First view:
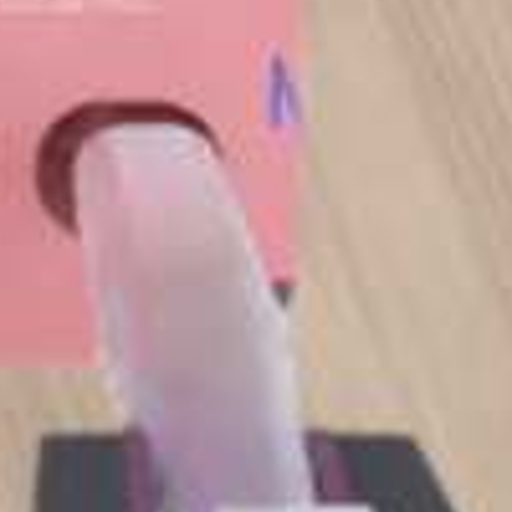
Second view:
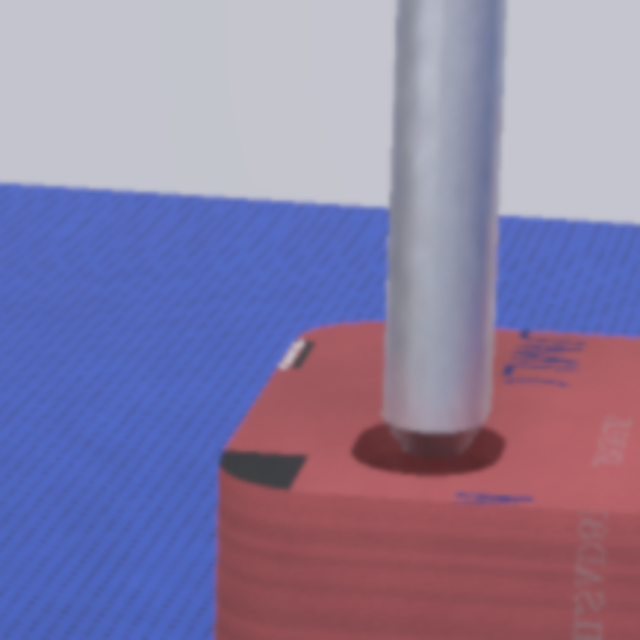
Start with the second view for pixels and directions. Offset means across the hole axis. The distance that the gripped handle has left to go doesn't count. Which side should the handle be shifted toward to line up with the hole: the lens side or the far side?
the far side
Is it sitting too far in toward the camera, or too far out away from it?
Too far in toward the camera
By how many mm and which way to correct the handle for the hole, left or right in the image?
0.8 mm left
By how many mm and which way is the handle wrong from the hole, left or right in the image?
0.8 mm right
